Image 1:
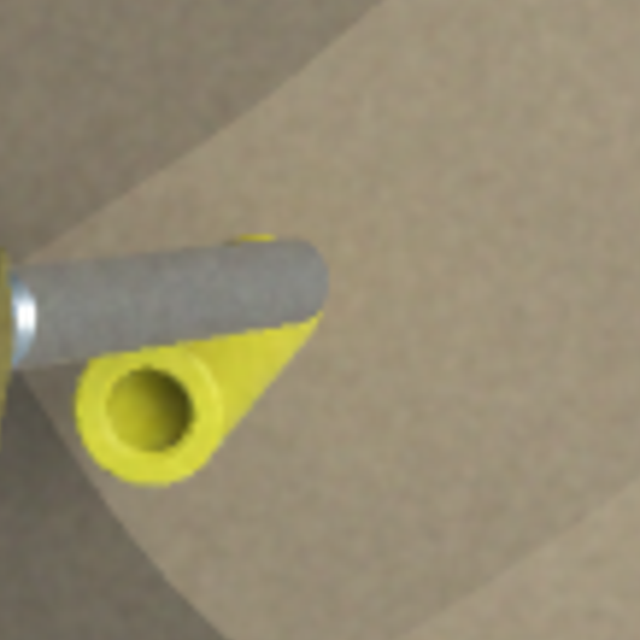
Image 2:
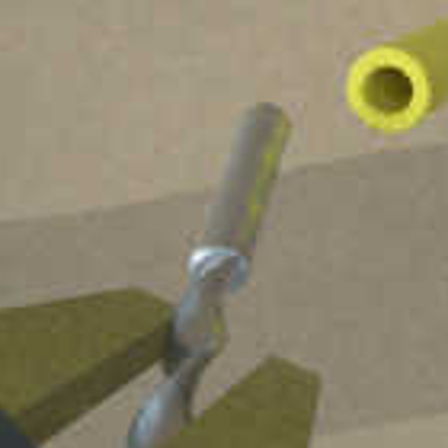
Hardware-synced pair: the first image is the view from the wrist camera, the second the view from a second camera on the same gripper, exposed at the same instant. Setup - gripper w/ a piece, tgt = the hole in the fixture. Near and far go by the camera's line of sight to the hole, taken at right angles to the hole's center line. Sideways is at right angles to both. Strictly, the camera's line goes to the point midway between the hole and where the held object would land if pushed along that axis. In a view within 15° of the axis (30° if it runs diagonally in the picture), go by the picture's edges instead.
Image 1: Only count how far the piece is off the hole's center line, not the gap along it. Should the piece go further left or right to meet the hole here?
left
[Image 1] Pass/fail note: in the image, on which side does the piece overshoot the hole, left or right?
Right
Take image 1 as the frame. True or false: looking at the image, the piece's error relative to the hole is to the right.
True
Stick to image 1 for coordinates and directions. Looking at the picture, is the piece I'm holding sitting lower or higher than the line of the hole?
higher
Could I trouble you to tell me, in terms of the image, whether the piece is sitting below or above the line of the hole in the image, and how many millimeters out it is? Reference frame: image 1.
Above, 10.4 mm
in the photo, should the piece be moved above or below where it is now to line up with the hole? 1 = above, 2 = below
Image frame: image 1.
2
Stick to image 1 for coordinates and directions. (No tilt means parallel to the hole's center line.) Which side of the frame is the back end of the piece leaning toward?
Left
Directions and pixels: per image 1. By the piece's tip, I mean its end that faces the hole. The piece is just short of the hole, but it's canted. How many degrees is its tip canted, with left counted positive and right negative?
-18.8°
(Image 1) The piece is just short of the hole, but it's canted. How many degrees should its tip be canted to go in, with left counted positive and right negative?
+18.8°
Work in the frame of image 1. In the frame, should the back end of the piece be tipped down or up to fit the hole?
down
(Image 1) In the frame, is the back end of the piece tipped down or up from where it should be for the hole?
up
